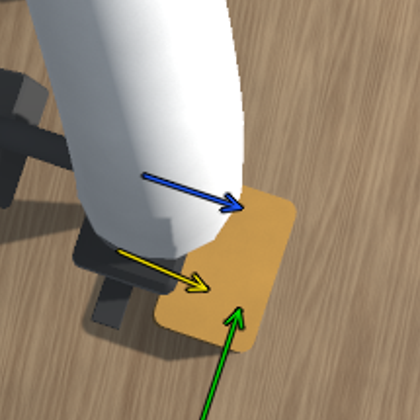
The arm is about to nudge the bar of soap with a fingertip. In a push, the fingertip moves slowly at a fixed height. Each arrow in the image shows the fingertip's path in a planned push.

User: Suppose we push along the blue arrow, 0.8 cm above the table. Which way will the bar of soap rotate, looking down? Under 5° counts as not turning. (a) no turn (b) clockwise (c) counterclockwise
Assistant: b

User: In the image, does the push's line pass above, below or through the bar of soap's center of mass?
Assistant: Above it

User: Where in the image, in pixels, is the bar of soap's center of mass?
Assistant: [223, 264]

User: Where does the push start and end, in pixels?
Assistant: From [144, 175] to [239, 207]
